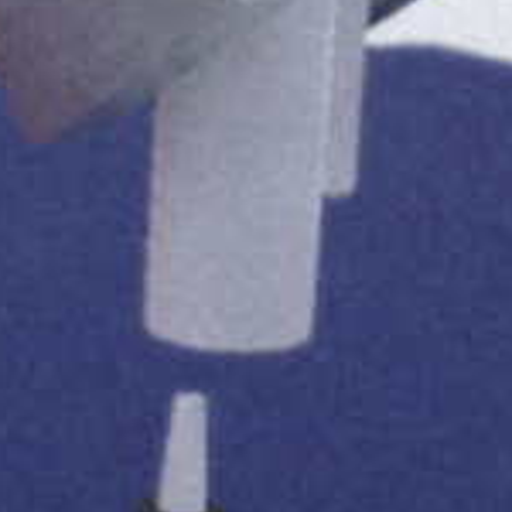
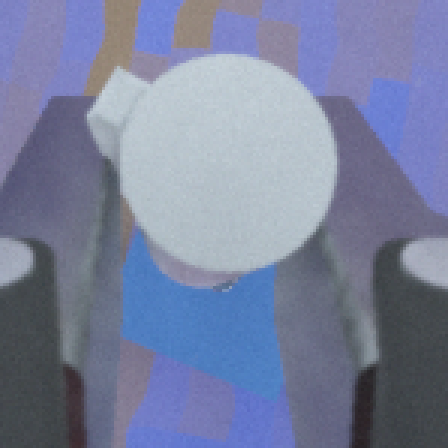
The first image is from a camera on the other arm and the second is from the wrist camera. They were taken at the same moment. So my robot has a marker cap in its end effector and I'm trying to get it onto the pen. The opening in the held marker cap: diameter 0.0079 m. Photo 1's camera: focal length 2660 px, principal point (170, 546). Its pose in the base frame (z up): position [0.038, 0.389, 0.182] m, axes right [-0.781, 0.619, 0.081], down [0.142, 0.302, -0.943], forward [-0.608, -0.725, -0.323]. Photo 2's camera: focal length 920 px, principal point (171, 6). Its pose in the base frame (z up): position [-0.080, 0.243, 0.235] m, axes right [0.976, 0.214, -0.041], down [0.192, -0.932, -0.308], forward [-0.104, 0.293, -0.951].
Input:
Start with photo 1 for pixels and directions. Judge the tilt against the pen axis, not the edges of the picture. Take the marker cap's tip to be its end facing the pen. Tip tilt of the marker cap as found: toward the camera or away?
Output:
As found, the tip is tilted 1.8° away from the camera.
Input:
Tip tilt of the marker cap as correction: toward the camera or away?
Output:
As correction, the tip should be tilted 1.8° toward the camera.
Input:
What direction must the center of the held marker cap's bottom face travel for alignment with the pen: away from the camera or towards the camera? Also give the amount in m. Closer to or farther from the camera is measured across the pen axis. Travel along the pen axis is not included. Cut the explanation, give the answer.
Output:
Towards, 0.0024 m
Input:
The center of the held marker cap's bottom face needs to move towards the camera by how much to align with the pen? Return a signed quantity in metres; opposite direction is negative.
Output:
+0.0024
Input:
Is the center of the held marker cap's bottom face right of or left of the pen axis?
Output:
Right
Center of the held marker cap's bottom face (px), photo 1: (227, 330)
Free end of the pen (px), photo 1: (190, 397)
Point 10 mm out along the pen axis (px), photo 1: (202, 259)
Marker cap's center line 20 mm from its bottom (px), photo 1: (245, 49)
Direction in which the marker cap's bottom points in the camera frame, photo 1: [-0.05, 0.93, 0.35]
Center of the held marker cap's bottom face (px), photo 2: (200, 228)
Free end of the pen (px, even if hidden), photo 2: (230, 234)
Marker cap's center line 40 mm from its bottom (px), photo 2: (220, 179)
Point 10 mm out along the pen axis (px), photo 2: (232, 227)
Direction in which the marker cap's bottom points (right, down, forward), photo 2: [0.00, 0.31, 0.95]
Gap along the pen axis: 0.0045 m
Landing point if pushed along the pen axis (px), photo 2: (201, 231)
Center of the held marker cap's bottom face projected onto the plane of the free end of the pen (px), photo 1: (222, 391)
